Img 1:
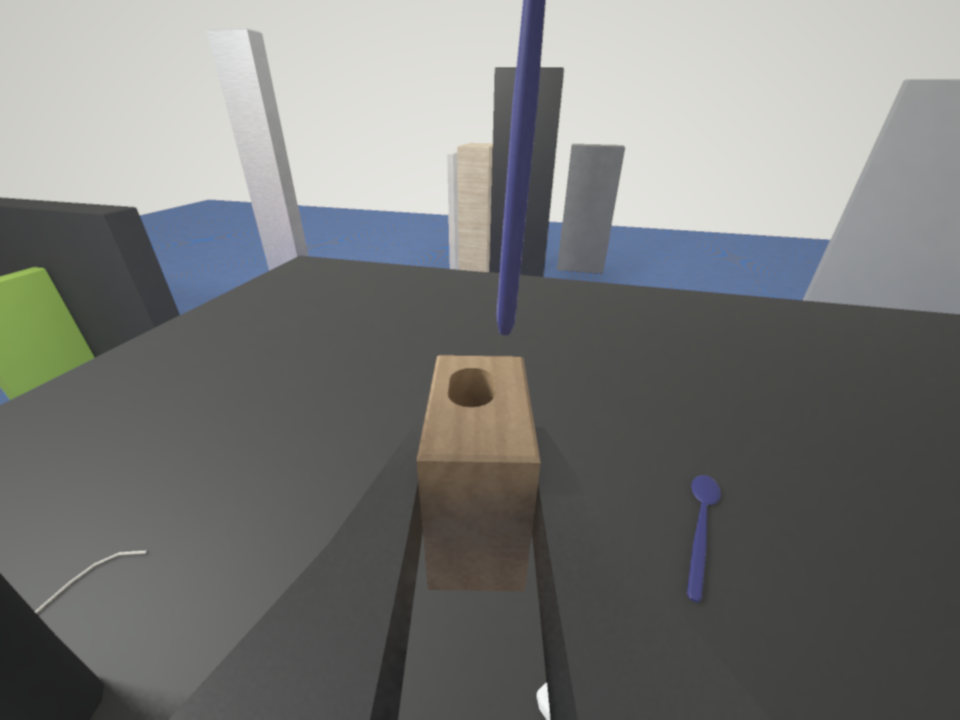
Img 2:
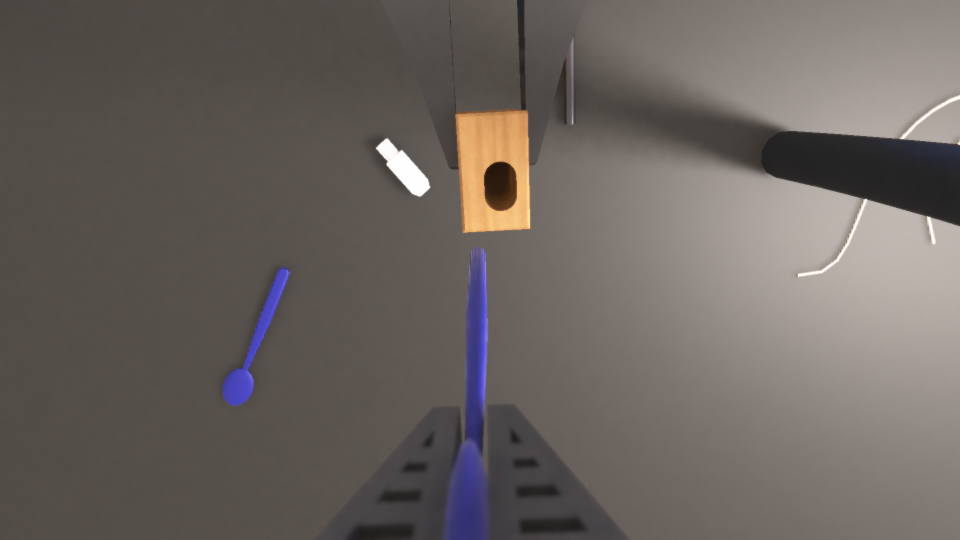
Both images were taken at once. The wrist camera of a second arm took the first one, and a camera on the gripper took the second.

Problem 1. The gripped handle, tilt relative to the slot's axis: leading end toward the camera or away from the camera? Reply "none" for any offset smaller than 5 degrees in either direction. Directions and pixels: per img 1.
none
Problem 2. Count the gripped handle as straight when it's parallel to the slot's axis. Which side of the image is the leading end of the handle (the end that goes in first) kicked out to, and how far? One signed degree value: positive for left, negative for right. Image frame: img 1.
2°
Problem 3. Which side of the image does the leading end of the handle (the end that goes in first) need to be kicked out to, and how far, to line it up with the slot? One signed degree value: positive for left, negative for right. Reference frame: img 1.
-2°
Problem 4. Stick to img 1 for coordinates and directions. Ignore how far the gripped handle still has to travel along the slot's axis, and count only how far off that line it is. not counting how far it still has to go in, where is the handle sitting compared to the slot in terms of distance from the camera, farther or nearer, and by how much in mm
farther, 25 mm
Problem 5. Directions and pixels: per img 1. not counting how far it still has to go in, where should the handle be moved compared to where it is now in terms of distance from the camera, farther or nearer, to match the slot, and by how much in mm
nearer, 25 mm
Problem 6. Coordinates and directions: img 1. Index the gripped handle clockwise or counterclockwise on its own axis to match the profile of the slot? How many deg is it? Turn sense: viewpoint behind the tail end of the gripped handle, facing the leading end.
0 degrees
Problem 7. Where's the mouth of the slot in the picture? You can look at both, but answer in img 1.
[471, 386]
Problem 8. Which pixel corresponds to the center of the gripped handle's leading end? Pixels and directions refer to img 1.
[504, 330]
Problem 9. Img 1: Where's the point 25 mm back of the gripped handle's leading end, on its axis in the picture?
[512, 243]
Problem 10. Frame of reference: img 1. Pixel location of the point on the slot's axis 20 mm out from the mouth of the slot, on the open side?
[471, 309]
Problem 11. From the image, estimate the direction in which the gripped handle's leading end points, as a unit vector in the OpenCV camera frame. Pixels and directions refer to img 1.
[-0.05, 0.86, 0.51]
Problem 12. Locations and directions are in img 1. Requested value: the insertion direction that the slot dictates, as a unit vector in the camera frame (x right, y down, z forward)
[-0.01, 0.86, 0.51]
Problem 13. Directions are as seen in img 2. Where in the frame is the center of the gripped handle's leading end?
[478, 258]
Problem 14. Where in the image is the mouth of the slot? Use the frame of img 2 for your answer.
[500, 186]
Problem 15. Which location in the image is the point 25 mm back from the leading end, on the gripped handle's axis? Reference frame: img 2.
[477, 282]
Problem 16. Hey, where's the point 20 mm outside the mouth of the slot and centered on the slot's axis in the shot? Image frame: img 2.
[505, 196]
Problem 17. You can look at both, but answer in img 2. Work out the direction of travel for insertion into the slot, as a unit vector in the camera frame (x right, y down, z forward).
[-0.03, -0.30, 0.95]
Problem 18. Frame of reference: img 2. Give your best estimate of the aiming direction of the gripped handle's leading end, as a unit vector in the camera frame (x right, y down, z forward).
[0.00, -0.31, 0.95]
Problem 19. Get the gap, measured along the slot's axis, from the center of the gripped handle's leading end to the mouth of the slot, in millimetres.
3 mm
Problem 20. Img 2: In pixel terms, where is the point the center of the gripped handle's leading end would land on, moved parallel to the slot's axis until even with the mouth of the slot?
[478, 256]
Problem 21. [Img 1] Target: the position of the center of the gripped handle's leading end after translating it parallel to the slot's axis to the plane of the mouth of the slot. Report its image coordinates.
[504, 340]
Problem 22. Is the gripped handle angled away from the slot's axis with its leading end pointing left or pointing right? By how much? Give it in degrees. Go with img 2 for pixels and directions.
Right, 2 degrees
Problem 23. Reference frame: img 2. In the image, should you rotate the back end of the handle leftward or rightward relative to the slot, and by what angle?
Rightward, 2°
